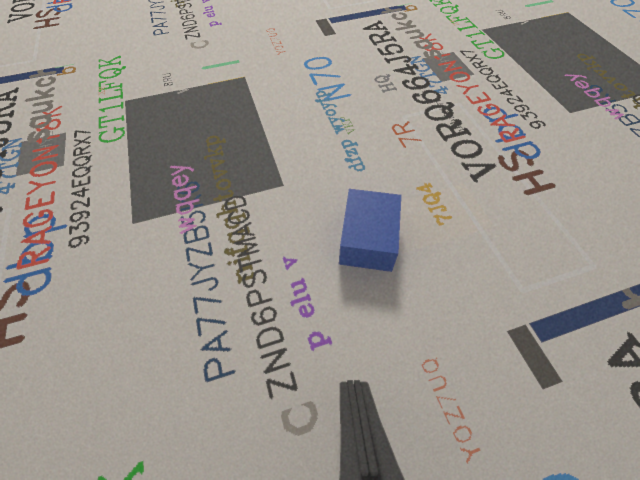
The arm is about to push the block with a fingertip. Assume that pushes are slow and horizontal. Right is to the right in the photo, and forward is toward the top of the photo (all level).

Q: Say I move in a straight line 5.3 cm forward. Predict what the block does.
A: It slides, and turns clockwise by about 10° (seen from above).
